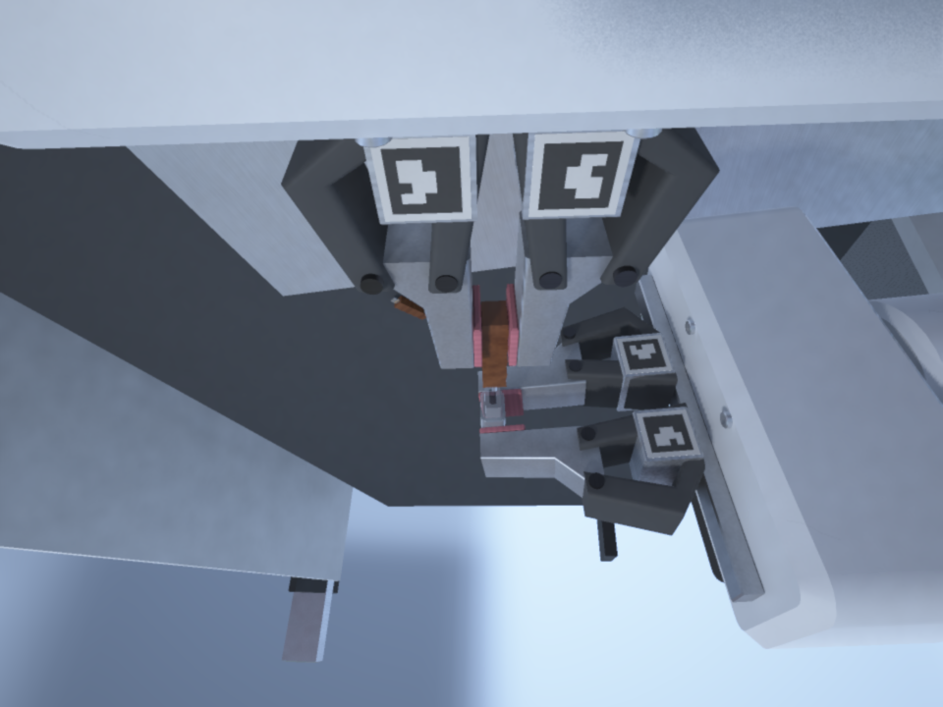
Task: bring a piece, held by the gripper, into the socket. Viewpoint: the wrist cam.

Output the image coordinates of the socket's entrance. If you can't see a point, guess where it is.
(492, 395)

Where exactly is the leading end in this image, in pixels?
(493, 384)

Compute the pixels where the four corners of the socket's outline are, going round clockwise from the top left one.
(489, 387), (495, 387), (496, 403), (489, 404)

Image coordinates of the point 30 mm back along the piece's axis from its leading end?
(494, 319)

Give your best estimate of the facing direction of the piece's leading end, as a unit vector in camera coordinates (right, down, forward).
[0.03, 0.62, 0.79]

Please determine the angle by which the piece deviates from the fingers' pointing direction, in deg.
0 degrees

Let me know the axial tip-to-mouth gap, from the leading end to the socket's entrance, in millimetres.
10.3 mm

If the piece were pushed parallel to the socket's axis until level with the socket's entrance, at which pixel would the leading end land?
(493, 401)

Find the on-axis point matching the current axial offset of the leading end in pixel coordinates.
(493, 377)

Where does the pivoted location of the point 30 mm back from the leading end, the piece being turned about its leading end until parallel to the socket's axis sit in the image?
(495, 319)

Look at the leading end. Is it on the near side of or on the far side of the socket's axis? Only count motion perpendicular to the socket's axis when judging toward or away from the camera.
near side

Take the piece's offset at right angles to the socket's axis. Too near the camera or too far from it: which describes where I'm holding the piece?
Too near the camera.

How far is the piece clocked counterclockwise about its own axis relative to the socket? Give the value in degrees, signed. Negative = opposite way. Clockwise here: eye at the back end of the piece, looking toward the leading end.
0

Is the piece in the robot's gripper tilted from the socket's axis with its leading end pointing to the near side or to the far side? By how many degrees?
0 degrees

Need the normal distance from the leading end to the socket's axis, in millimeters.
2.3 mm

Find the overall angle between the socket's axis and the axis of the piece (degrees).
0 degrees
